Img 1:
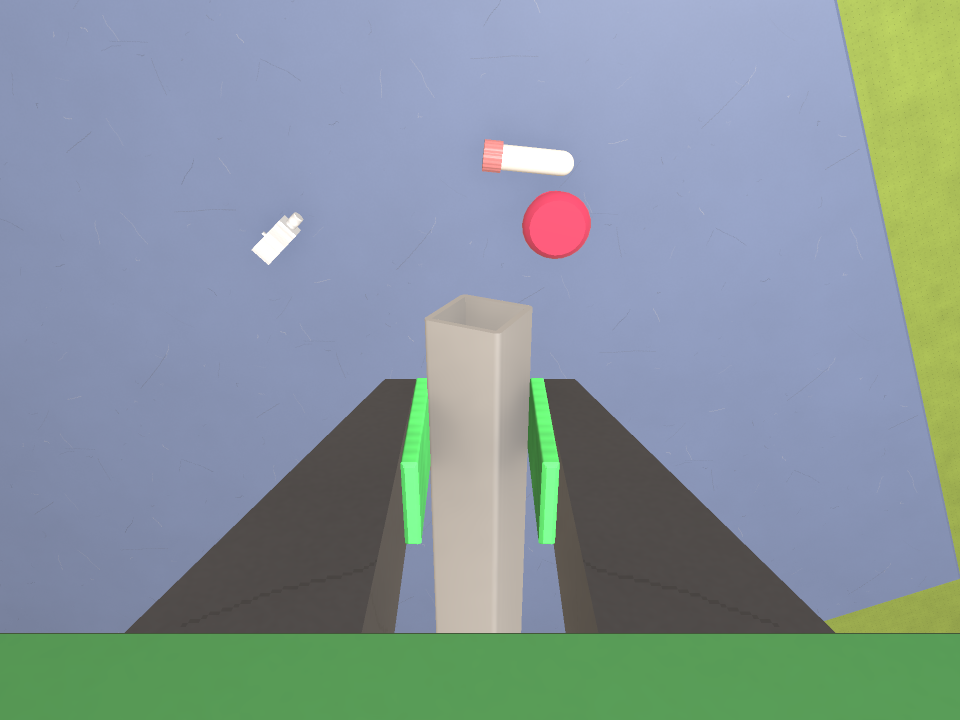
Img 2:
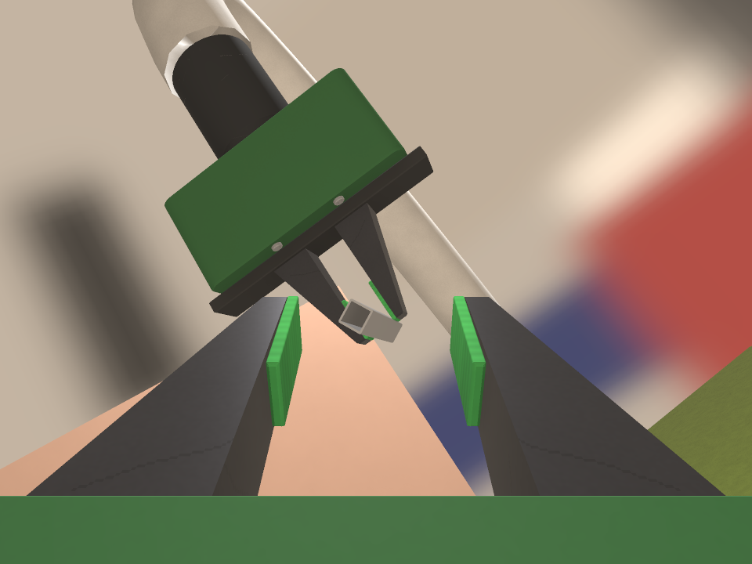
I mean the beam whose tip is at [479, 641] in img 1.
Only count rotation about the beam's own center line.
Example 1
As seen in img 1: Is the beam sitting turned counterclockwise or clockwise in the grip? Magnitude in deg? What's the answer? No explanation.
27° clockwise
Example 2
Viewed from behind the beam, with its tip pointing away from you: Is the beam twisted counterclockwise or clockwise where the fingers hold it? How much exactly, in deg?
27° clockwise
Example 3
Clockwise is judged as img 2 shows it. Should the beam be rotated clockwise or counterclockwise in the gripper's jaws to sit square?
Clockwise
